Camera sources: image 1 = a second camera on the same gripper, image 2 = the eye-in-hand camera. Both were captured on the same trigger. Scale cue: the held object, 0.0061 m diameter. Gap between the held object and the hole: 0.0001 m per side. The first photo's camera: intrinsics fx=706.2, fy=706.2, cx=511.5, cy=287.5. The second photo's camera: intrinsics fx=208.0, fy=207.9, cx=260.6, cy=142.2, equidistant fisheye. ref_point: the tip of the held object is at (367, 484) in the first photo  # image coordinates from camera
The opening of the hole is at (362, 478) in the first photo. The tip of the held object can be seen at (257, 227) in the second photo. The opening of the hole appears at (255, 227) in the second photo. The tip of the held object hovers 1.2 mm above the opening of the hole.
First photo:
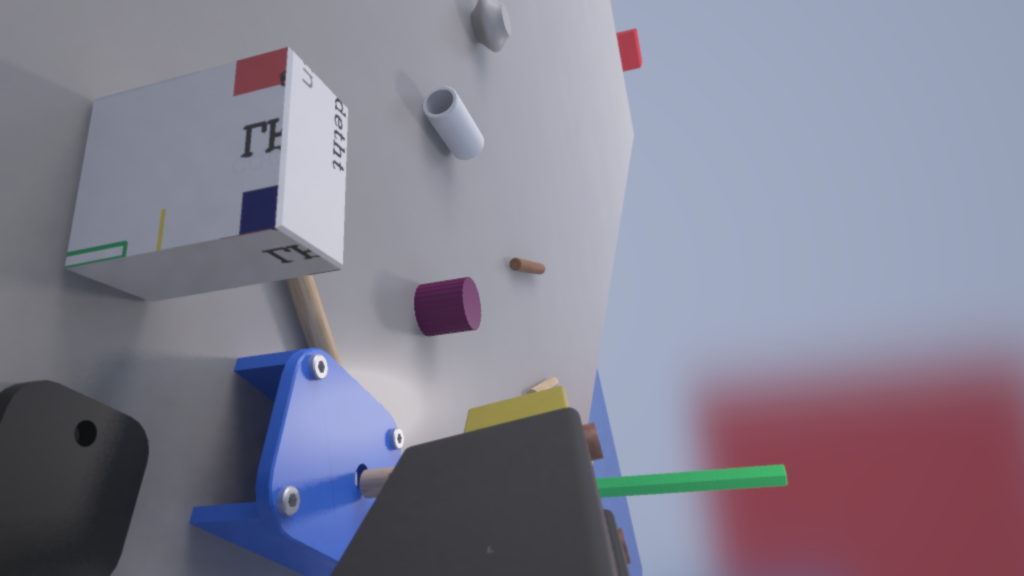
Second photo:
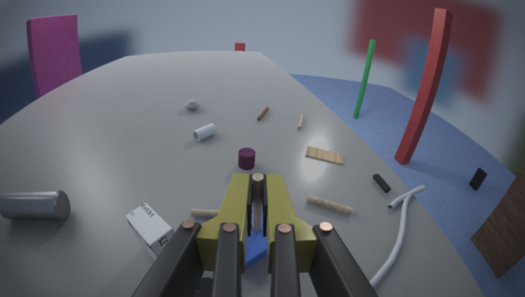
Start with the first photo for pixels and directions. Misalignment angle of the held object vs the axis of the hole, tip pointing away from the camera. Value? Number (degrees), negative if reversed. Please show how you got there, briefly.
Tip at (367, 484)
10 mm back along its center line: (408, 479)
If it were straight, that would be at (410, 480)
The difference has a component of 1.6 px toward the camera
At about 2.04 px/mm, that's 1.6 / 2.04 = 0.8 mm
Its tail end leans asin(0.8 / 10) = 5° that way, so its tip points away from the camera
Answer: 5
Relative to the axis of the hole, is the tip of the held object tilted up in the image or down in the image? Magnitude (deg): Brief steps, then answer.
Tip at (367, 484)
10 mm back along its center line: (408, 479)
If it were straight, that would be at (410, 480)
The difference has a component of 1.1 px up in the image
At about 4.91 px/mm, that's 1.1 / 4.91 = 0.2 mm
Its tail end leans asin(0.2 / 10) = 1° that way, so its tip points down in the image
Answer: Down, 1°
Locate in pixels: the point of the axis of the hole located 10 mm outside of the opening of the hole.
(404, 475)
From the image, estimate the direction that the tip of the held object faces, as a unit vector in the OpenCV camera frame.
[-0.93, 0.18, 0.33]
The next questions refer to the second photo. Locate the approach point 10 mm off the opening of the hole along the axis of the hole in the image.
(256, 218)
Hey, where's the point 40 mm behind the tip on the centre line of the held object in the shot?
(257, 188)
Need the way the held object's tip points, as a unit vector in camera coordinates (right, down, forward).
[-0.02, 0.83, 0.56]
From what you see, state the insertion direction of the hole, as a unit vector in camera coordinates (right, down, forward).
[-0.08, 0.86, 0.51]
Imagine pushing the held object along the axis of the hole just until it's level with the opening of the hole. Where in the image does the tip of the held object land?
(256, 228)
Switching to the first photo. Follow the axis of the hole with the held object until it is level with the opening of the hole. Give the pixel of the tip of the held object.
(362, 484)
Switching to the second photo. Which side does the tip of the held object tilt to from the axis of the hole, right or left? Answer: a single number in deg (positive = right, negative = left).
3
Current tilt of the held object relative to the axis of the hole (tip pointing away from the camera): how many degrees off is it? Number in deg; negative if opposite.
4
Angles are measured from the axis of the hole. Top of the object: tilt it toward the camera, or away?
Away
